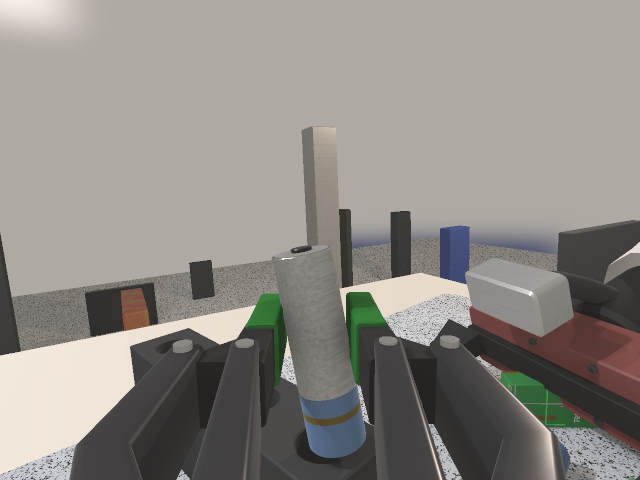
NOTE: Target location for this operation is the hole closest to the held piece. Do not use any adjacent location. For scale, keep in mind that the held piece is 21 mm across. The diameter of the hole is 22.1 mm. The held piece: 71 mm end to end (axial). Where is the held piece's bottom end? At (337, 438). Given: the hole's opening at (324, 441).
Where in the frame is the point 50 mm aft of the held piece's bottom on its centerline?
(312, 307)
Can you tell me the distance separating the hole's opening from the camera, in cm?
16.1 cm
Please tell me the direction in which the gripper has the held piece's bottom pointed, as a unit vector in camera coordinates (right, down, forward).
[0.18, 0.98, 0.11]
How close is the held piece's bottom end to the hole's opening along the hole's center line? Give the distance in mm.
4.3 mm
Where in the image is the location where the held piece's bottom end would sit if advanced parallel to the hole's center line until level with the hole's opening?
(338, 449)
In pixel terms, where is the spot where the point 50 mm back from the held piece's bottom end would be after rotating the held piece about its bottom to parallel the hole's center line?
(332, 306)
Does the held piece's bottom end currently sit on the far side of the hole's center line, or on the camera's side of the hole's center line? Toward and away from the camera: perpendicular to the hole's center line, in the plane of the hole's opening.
camera's side
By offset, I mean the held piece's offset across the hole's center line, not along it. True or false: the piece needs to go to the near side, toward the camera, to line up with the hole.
False
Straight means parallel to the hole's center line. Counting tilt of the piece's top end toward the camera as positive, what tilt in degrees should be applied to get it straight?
2.2°
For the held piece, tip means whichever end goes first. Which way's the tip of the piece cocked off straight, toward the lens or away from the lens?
Toward
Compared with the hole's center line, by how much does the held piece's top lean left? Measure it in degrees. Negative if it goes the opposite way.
7.9
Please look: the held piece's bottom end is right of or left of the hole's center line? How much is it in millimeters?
right, 5.0 mm
